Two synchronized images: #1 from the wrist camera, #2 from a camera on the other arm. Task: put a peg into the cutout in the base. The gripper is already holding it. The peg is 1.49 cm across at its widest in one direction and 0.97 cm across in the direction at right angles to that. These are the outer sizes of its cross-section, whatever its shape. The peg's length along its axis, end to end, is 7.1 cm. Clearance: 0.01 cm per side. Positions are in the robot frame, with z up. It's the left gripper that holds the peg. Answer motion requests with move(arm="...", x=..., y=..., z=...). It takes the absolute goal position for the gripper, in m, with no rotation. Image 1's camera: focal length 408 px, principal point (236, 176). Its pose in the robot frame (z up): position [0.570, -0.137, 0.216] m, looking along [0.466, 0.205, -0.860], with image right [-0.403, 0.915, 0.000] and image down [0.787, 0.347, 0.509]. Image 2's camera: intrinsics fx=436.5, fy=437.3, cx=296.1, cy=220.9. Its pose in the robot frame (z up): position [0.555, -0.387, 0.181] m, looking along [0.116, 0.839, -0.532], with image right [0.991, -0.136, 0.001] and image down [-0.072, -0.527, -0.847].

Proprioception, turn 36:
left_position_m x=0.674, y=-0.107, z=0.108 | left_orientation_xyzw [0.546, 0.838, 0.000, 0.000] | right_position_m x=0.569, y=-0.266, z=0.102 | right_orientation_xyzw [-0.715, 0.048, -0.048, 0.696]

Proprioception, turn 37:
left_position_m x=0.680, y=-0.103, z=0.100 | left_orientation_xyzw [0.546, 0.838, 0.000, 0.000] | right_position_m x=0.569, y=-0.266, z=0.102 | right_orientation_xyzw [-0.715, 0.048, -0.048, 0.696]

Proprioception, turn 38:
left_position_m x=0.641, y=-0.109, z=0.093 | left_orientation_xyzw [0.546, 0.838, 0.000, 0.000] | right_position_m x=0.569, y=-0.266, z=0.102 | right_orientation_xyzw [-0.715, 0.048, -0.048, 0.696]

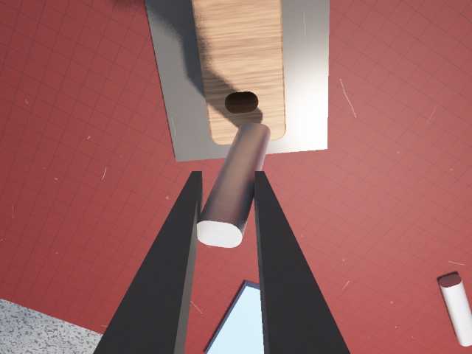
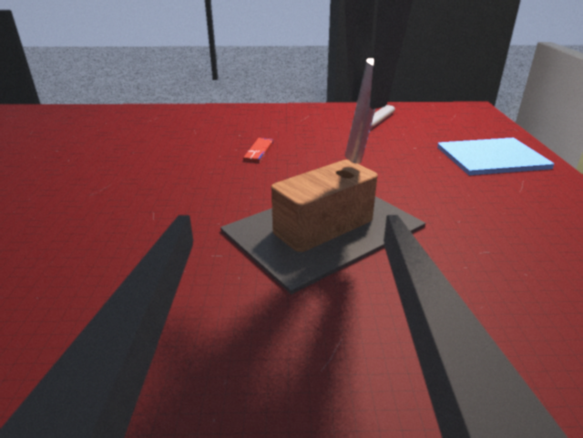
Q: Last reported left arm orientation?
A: [0.546, 0.838, 0.000, 0.000]
